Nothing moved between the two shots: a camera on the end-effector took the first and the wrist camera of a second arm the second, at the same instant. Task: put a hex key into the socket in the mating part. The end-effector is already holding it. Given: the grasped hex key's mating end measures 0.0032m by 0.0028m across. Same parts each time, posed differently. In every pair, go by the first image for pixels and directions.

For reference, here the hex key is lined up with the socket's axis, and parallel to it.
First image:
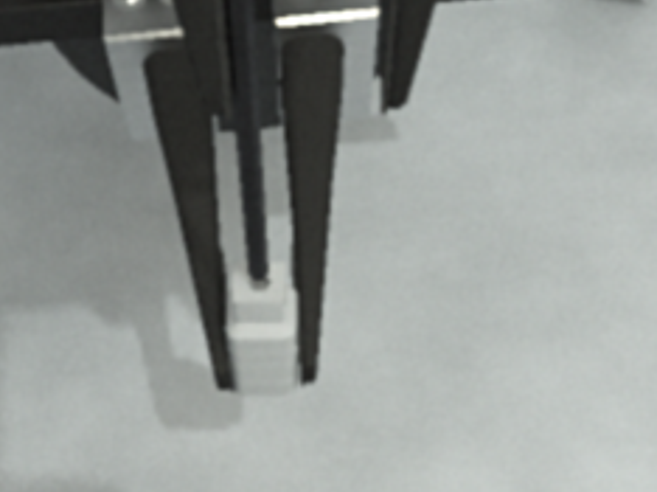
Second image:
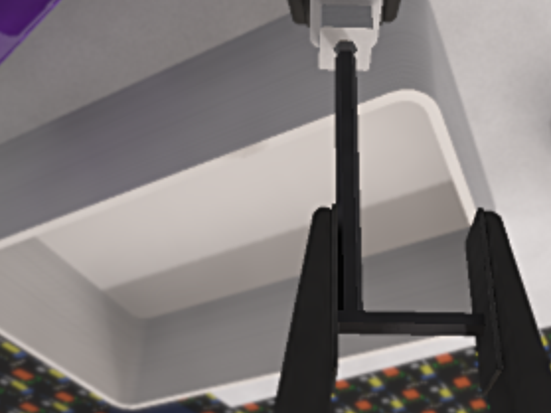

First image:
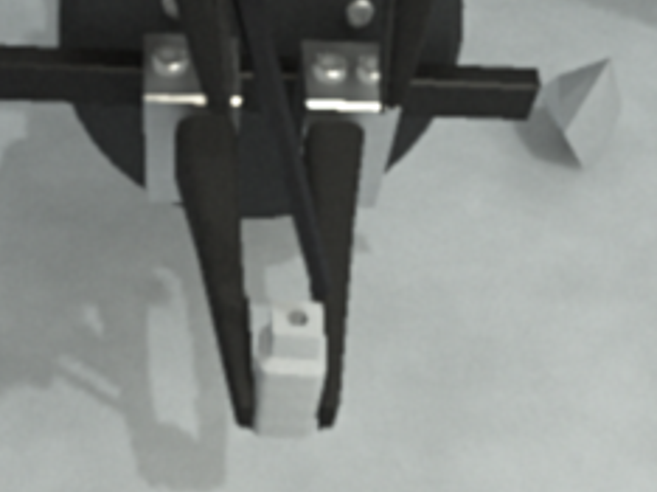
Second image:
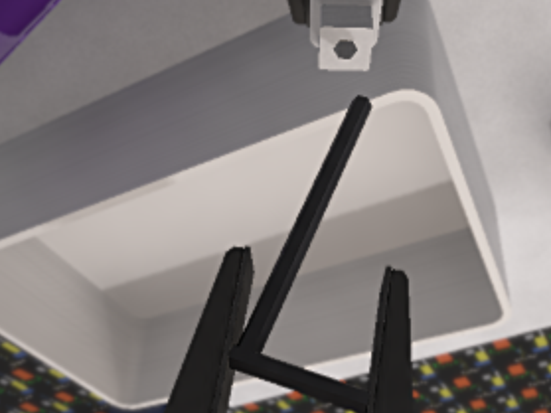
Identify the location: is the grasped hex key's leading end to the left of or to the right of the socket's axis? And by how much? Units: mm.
2.9 mm right
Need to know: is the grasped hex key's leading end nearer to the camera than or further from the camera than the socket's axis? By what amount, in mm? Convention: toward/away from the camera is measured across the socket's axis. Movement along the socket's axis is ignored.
2.1 mm nearer
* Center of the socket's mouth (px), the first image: (297, 318)

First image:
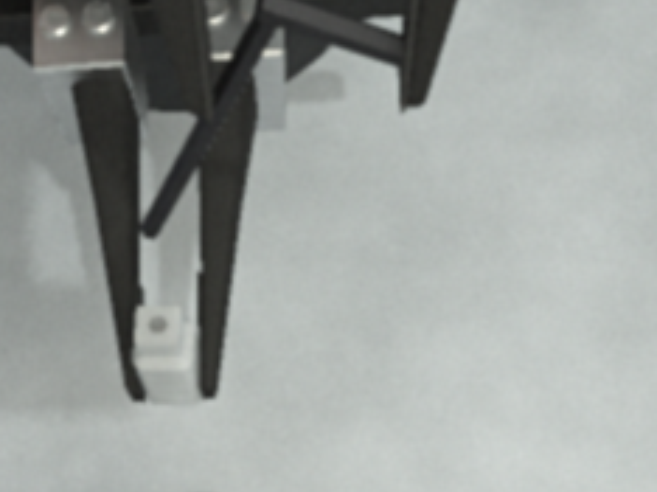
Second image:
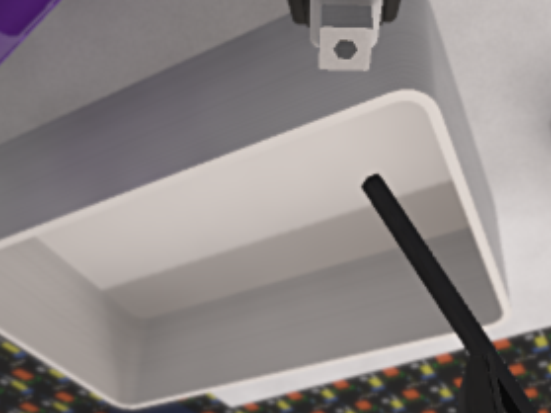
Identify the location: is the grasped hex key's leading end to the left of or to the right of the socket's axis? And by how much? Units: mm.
3.1 mm right
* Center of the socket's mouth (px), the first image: (157, 325)

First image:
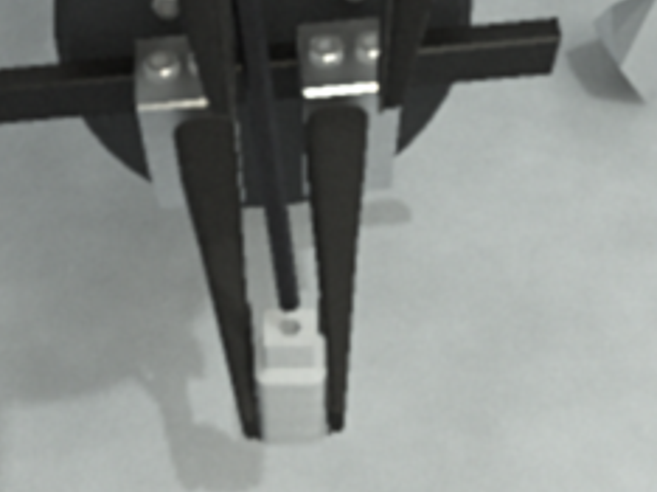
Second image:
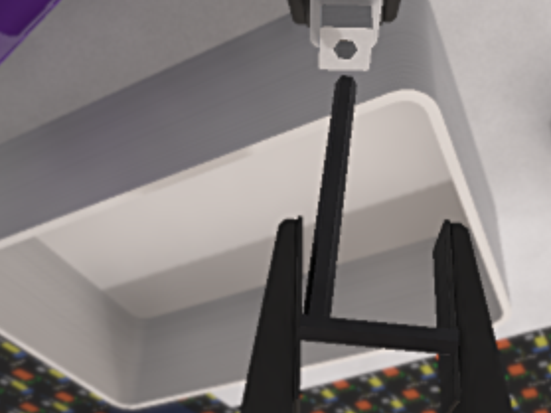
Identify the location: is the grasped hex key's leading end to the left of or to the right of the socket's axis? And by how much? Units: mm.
0.1 mm right
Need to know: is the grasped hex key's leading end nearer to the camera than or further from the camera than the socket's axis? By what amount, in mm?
1.3 mm nearer
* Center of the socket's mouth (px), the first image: (289, 327)
